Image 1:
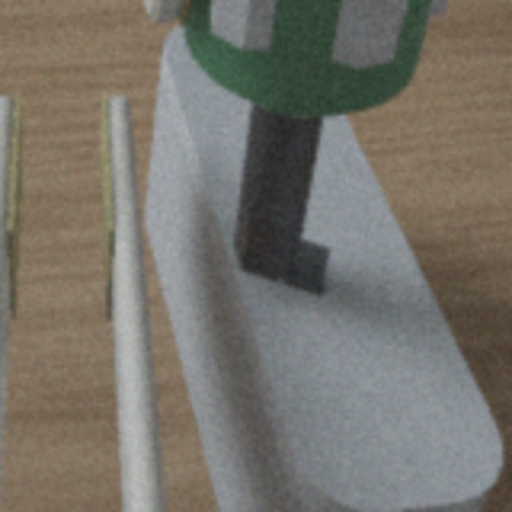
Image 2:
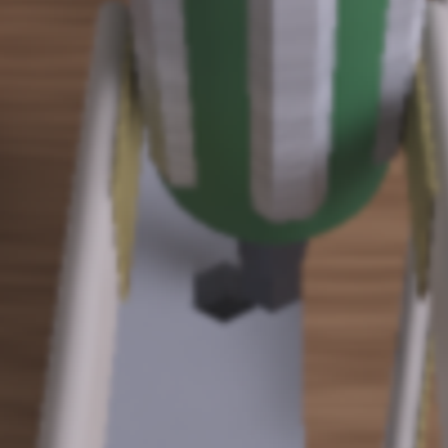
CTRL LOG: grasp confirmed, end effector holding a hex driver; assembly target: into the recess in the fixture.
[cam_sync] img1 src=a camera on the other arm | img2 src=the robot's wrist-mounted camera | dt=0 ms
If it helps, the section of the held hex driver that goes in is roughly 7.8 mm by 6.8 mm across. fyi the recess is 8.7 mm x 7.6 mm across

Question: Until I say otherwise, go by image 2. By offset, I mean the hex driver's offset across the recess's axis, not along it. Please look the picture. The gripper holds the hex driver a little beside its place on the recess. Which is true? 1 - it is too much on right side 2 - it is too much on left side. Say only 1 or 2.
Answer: 1
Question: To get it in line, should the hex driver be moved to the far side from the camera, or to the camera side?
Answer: To the far side from the camera, 1 mm.
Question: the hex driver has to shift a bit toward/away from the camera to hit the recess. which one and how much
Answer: away, 1 mm
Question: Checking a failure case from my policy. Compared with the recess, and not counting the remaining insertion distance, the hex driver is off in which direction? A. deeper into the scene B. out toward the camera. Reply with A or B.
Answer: B
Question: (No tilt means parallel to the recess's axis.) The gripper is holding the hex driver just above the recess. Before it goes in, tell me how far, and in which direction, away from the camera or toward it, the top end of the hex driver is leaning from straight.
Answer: 2 degrees, toward the camera
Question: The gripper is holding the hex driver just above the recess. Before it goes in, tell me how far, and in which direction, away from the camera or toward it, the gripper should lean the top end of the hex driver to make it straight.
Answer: 2 degrees, away from the camera
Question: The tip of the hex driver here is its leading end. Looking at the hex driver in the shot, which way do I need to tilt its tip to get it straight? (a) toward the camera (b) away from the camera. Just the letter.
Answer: a
